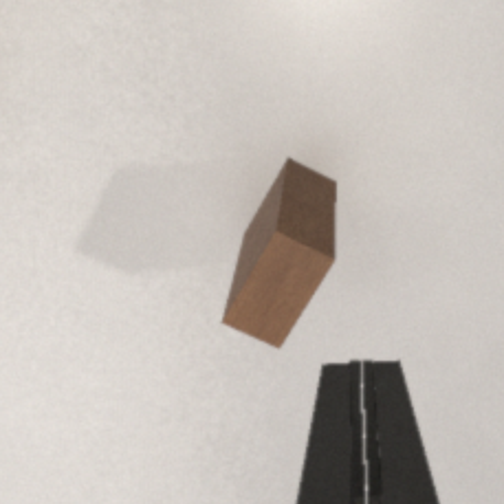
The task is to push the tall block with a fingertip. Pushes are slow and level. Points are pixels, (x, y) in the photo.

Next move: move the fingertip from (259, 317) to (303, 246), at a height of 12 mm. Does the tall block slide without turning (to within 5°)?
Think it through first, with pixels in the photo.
In the photo, it goes mostly up.
The center of mass is at (284, 245). Projected to the push's height, it's at (287, 219).
The push's line passes right of the center of mass.
Pushing up, right of the center of mass, turns it counterclockwise.
Answer: No.
